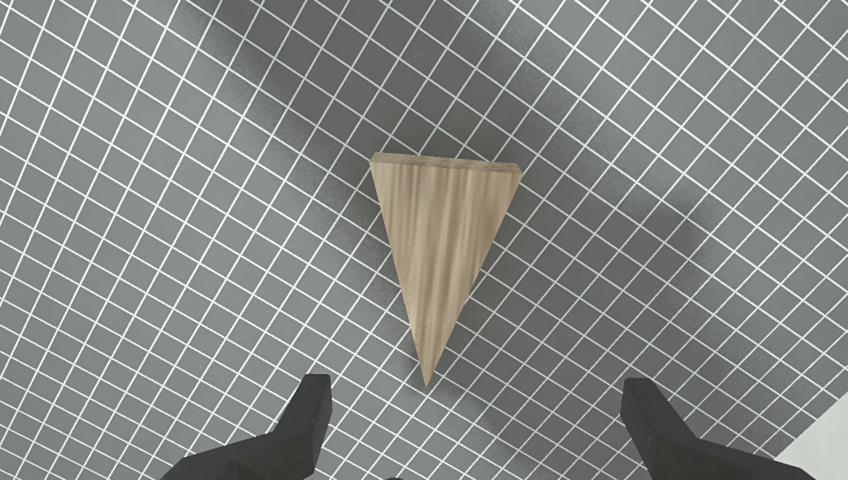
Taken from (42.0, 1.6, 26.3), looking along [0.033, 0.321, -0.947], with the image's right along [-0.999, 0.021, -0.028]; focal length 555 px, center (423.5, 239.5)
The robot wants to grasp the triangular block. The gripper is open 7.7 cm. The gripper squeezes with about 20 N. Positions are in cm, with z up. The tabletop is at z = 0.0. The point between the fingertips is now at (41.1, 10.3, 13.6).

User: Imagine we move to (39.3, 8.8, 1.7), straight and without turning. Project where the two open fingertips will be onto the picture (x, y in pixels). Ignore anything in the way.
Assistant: (416, 215) and (584, 215)

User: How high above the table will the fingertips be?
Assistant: 1.7 cm

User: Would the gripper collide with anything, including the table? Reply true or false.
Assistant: true

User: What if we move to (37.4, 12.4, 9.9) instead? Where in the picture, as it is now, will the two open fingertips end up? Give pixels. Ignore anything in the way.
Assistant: (465, 383) and (693, 386)

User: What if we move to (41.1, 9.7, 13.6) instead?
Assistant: (330, 374) and (624, 378)

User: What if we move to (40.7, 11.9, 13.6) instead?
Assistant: (352, 443) and (633, 448)

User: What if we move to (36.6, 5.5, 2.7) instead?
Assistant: (476, 145) and (660, 145)
